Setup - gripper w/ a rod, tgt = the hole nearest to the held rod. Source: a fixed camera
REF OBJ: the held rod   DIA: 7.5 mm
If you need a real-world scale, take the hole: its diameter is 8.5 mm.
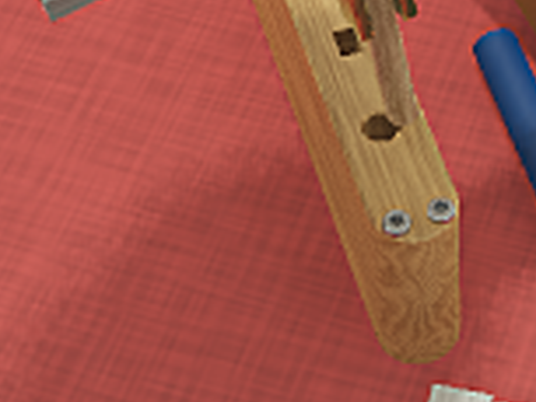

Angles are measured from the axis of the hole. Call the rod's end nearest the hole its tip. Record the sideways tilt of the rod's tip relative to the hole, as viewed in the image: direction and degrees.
Right, 6.2°
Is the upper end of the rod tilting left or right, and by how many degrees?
Left, 6.2 degrees
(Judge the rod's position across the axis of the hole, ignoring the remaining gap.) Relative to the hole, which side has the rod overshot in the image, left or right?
Right
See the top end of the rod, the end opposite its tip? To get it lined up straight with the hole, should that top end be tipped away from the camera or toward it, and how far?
Away from the camera, 3.0 degrees.
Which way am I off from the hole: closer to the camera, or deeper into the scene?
Deeper into the scene.
